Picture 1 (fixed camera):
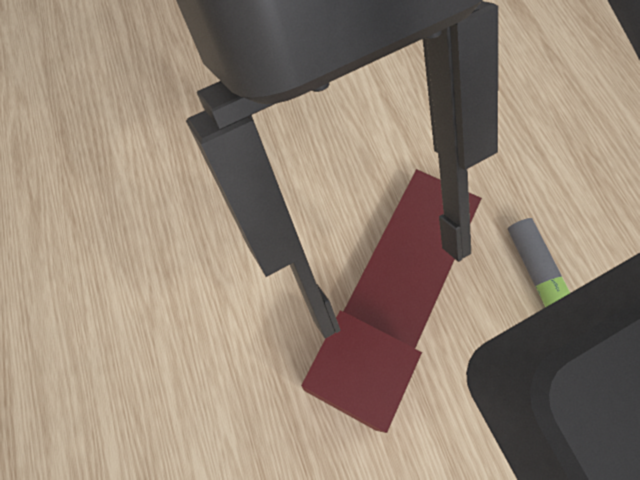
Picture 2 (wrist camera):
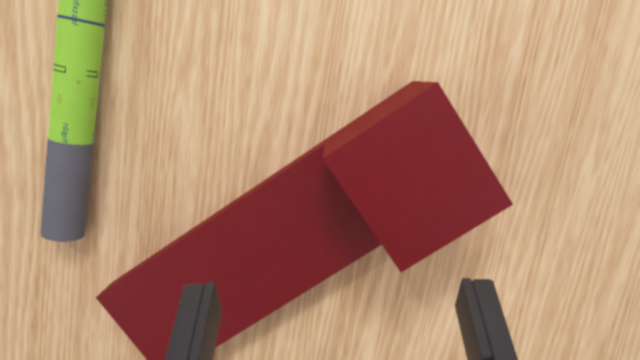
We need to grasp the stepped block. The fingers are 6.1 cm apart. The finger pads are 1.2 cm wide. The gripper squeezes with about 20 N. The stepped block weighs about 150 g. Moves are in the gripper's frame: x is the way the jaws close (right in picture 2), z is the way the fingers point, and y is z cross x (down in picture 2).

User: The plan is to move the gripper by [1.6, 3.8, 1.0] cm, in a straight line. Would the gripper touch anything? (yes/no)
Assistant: no
